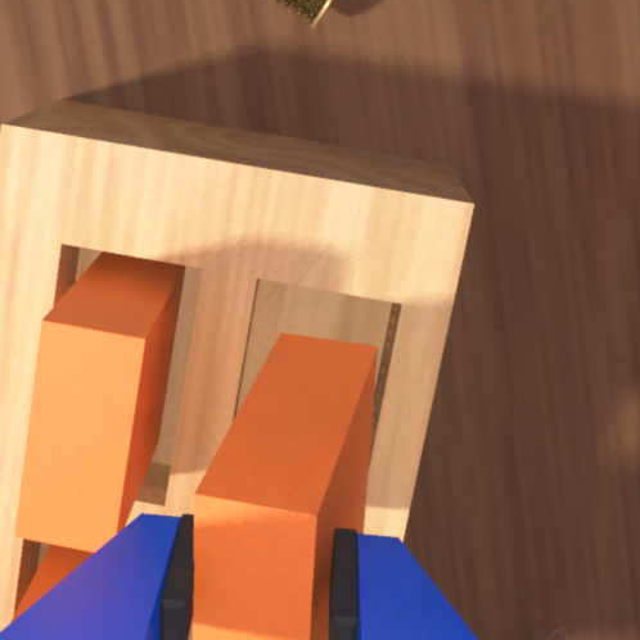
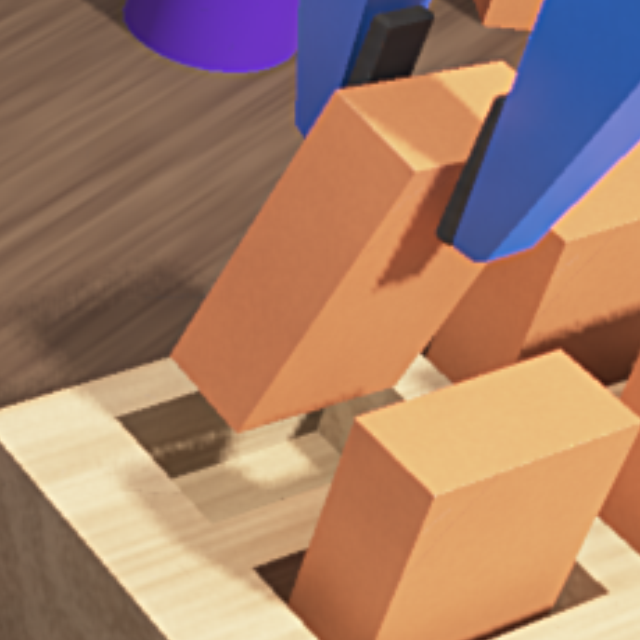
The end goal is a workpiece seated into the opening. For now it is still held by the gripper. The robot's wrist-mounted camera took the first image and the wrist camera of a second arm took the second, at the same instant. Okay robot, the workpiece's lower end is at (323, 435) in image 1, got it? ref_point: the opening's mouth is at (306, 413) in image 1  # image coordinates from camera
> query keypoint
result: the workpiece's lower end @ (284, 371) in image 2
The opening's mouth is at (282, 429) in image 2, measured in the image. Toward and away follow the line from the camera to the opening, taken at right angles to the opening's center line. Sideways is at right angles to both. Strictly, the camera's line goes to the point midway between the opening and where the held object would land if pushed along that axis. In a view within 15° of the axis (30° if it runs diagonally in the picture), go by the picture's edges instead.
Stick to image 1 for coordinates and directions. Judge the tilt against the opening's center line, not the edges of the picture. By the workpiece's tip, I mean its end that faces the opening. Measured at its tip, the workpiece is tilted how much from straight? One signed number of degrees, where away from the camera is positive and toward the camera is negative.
-10°

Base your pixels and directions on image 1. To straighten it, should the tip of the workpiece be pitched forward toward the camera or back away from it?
The tip should be pitched back away from the camera.

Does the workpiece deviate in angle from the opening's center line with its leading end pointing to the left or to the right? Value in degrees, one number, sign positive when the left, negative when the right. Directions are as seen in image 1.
-10

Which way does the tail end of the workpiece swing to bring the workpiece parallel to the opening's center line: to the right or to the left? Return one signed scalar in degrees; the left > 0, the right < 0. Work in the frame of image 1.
-10

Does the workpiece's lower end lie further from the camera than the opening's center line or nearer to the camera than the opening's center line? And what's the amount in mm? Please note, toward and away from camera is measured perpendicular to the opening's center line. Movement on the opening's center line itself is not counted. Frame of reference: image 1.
0 mm

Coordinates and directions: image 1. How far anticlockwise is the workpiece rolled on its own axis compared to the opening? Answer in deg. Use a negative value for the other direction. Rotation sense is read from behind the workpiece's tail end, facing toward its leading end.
6

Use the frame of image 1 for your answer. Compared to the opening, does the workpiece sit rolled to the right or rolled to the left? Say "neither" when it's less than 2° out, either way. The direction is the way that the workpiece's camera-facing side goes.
left

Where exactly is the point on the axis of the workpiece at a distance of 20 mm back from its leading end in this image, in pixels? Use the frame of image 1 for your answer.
(286, 528)

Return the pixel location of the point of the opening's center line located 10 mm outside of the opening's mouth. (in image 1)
(304, 442)

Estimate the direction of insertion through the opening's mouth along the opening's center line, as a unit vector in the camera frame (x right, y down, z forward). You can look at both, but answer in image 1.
[0.12, -0.22, 0.97]

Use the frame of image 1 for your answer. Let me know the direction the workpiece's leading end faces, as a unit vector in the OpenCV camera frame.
[0.29, -0.37, 0.88]

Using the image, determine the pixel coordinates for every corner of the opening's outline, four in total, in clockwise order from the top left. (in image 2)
(114, 417), (346, 343), (450, 441), (211, 524)

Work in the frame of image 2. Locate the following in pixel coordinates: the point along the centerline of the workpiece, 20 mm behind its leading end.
(379, 233)

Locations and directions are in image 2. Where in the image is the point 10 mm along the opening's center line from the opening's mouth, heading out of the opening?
(305, 359)

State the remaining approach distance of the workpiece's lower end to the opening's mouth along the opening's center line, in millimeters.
7 mm

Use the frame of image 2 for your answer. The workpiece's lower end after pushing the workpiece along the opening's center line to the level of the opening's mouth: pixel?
(270, 417)

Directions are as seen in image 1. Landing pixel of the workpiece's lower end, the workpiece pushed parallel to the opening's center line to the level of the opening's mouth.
(323, 416)

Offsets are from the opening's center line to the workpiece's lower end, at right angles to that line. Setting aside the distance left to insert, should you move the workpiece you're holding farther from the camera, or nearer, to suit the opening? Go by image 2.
Nearer

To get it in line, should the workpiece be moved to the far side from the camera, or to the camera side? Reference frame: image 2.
To the camera side, 1 mm.

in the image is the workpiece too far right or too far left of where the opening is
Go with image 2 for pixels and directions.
too far left

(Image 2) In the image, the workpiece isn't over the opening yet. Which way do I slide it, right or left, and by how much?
Right, 2 mm
